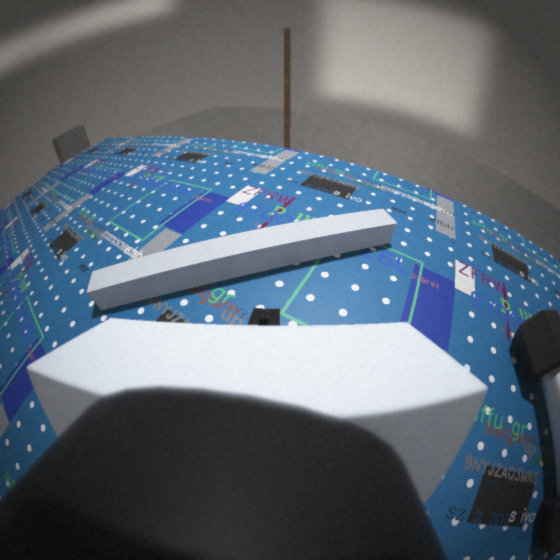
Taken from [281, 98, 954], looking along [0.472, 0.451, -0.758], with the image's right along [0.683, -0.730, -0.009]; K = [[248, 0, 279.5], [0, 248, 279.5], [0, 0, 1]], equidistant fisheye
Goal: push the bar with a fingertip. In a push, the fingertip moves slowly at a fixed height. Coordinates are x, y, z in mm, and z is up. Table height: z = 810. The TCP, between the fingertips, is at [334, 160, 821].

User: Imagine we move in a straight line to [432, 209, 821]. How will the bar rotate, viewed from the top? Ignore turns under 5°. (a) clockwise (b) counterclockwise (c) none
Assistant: b

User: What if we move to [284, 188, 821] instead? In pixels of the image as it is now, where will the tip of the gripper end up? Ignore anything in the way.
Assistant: [179, 342]
